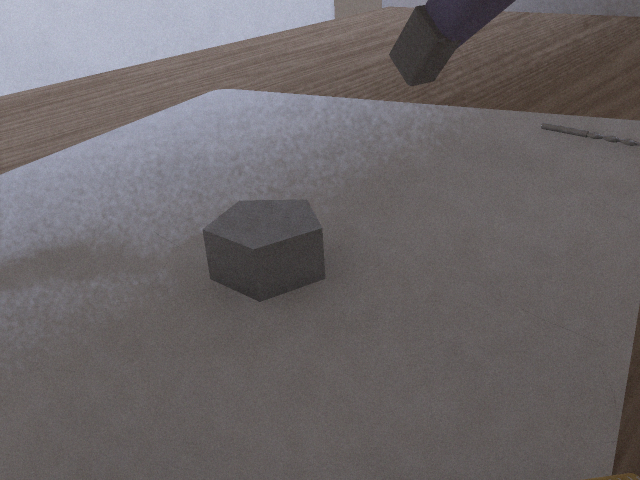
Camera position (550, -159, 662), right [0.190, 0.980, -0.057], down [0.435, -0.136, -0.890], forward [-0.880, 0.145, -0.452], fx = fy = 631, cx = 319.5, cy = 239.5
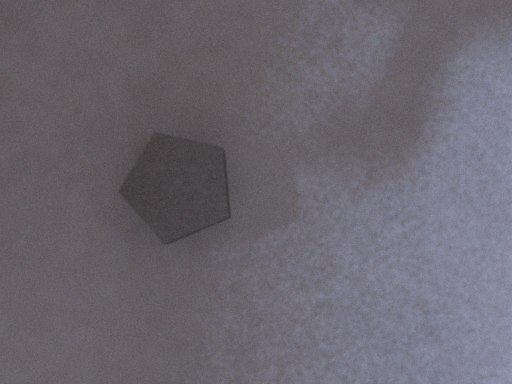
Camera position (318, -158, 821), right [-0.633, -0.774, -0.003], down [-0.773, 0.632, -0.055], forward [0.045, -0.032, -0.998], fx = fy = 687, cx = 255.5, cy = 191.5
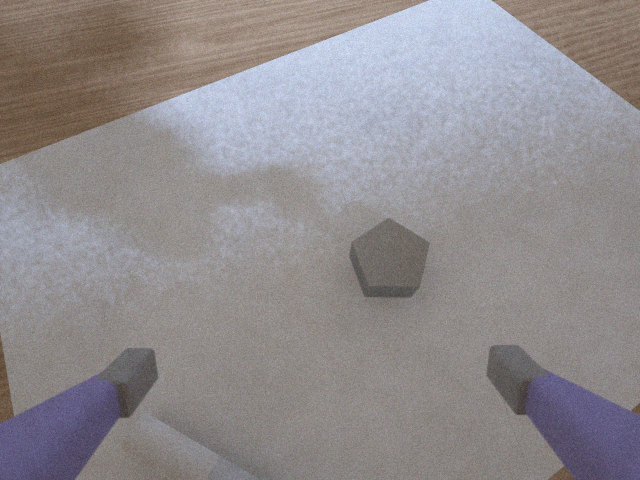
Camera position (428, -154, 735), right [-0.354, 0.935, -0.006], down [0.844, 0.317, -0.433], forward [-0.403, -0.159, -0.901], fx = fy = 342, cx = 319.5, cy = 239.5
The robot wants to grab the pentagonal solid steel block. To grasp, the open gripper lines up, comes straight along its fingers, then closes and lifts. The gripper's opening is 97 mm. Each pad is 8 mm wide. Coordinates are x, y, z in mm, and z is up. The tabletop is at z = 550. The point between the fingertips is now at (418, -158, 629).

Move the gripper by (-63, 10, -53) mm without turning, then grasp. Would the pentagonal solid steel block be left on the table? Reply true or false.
true

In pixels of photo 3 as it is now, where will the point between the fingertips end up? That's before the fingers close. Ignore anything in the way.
(384, 256)
